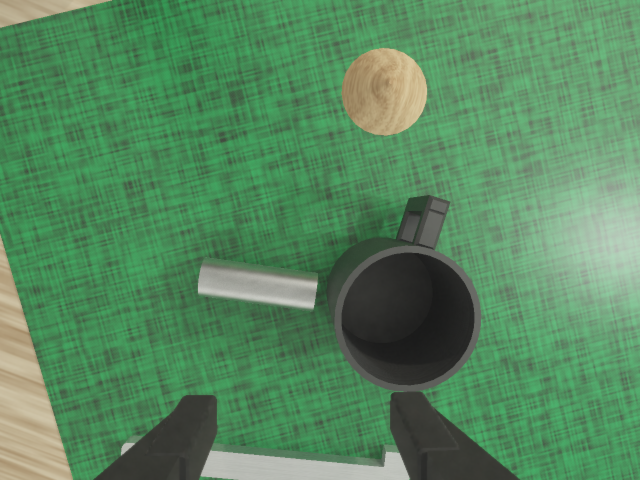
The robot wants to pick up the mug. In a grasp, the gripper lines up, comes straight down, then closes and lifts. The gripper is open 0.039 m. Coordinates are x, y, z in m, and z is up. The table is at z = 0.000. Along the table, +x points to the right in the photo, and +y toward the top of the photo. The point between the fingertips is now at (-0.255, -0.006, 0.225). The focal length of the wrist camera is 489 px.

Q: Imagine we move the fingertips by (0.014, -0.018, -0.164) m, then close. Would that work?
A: Yes.

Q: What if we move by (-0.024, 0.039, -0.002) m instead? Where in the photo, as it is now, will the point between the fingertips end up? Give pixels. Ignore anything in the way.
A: (197, 243)

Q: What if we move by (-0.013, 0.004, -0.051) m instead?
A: (262, 339)
